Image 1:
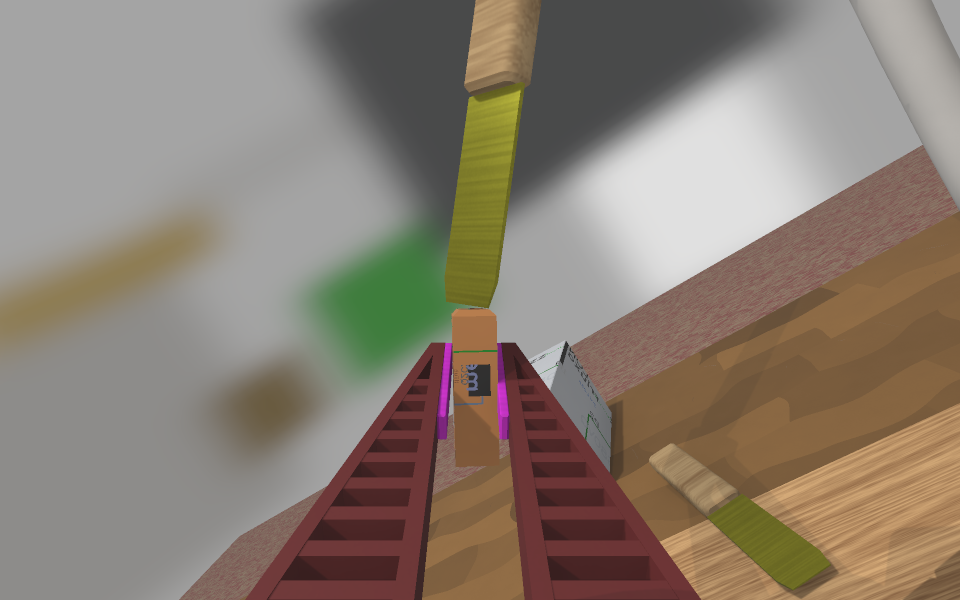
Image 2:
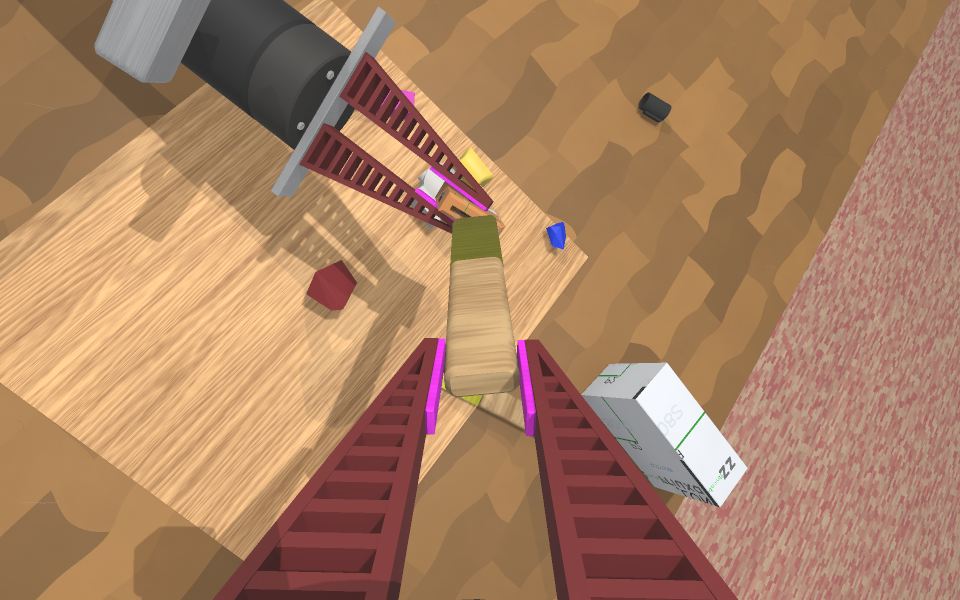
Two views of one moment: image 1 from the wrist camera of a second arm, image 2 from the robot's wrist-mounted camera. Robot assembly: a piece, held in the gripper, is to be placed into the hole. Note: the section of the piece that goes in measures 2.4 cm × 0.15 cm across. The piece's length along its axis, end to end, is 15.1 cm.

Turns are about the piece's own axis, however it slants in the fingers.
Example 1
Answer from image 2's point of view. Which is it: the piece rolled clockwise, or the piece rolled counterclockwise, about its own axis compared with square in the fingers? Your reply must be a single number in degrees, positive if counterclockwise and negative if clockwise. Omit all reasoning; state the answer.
7
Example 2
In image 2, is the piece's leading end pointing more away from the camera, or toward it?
Away
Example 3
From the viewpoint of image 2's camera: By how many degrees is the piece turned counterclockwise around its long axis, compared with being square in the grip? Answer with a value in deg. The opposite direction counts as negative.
7
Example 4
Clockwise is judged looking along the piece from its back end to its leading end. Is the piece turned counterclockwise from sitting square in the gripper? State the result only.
Yes
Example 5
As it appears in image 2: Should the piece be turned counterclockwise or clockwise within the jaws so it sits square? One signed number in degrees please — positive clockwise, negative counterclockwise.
7
